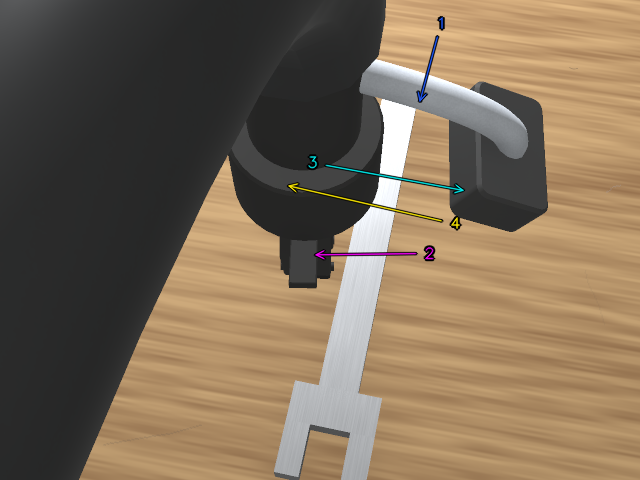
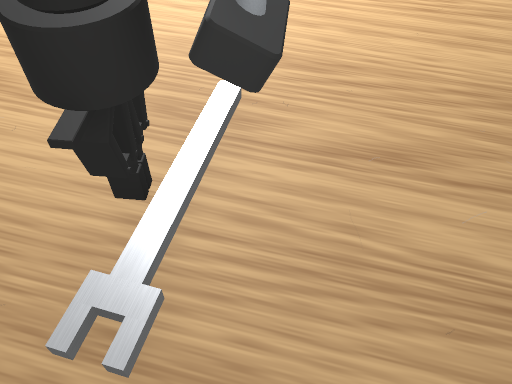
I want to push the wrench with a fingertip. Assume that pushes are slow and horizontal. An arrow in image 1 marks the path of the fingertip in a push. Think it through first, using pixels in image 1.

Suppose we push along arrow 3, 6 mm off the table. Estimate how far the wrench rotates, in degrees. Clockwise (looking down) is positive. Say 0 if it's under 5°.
Center of mass: (362, 279)
Path: (325, 165) to (462, 190)
Looking along the push, its line passes 69 mm left of the center of mass.
Pushing on the left turns it clockwise.
Answer: 28
